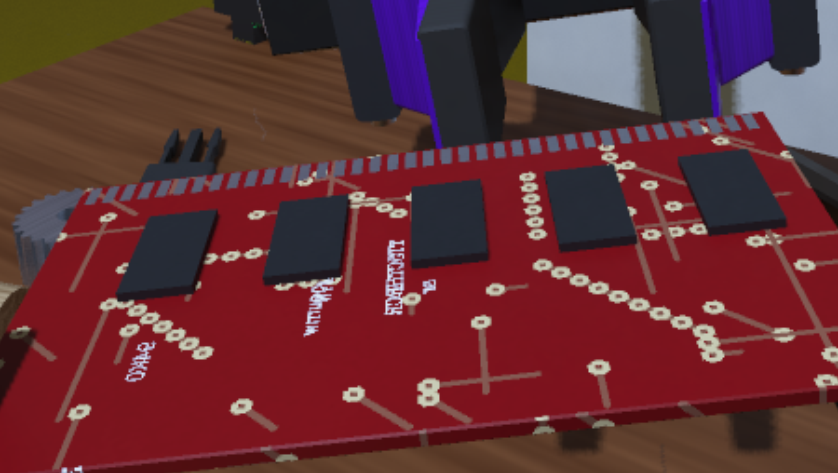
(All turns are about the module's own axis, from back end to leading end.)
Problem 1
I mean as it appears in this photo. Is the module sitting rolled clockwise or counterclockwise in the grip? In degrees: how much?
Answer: Counterclockwise, 6 deg
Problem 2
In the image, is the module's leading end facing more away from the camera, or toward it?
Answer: Away
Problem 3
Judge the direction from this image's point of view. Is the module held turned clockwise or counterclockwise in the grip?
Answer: Counterclockwise
